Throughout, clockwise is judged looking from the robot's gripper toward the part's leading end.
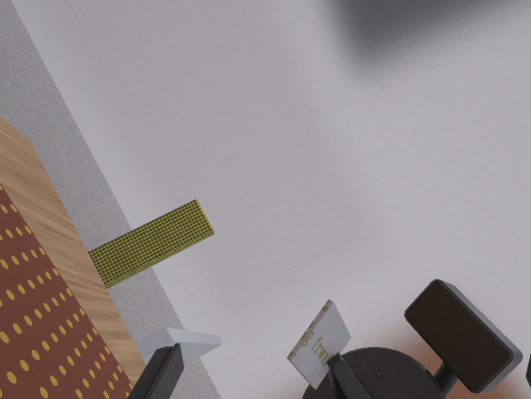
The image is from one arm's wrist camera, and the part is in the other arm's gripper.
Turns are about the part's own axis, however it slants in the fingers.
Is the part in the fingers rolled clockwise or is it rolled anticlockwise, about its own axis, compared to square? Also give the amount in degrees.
19° clockwise

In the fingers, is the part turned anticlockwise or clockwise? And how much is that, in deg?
19° clockwise

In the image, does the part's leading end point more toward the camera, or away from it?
Toward
